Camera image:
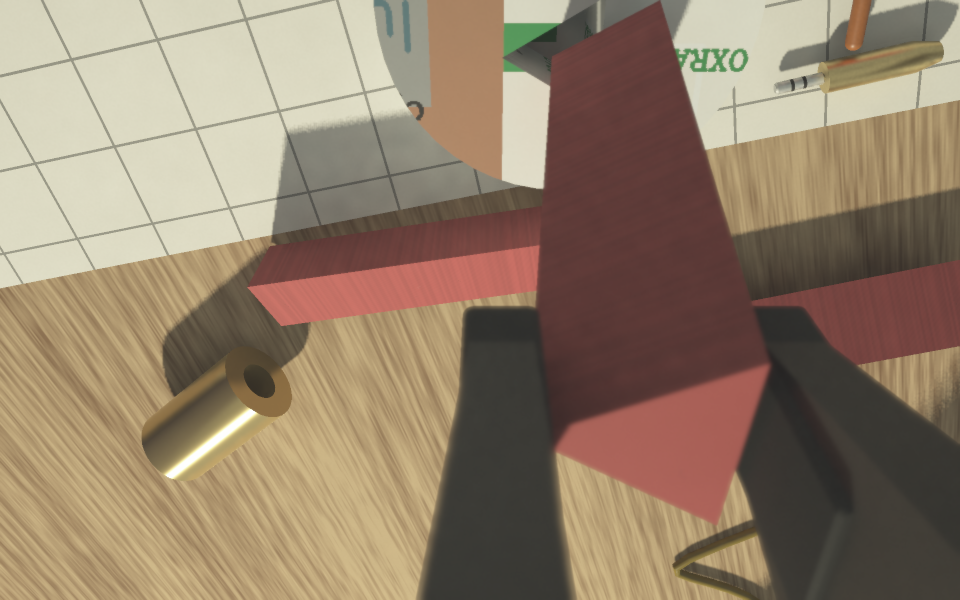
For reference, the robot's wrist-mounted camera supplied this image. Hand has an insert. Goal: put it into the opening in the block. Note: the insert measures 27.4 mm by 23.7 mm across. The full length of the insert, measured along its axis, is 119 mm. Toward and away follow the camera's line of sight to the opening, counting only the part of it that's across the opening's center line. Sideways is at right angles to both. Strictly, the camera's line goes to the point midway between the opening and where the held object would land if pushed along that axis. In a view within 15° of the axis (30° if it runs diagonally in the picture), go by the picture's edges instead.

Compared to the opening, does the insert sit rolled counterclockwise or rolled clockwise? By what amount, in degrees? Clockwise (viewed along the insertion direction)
0°
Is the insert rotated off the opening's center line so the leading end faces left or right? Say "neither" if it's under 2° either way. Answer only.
right
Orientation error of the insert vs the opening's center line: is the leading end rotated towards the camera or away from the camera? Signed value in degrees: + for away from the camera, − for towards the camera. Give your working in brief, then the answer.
Leading end at [618, 58]
50 mm back along its center line: [631, 157]
If it were straight, that would be at [661, 125]
The difference has a component of 14.9 px away from the camera
At about 5.08 px/mm, that's 14.9 / 5.08 = 2.9 mm
Its rear end leans asin(2.9 / 50) = 3° that way, so its leading end points towards the camera
Final answer: -3
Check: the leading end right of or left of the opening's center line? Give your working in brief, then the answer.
Leading end at [618, 58], opening at [568, 57]
Gap along the axis ≈ 2.9 mm
Pushed straight in, it lands at [616, 55]
Its miss has a component of 44.0 px right
Scale that way ≈ 4.3 px/mm
Offset = 44.0 / 4.3 = 10.2 mm
Final answer: right
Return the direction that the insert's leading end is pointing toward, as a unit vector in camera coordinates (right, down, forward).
[0.09, -0.62, 0.78]
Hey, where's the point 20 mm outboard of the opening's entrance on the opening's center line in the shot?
[576, 79]
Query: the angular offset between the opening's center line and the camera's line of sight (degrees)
14°
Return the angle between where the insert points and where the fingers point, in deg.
9°
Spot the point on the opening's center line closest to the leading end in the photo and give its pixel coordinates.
[569, 60]
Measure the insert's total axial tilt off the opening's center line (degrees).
9°
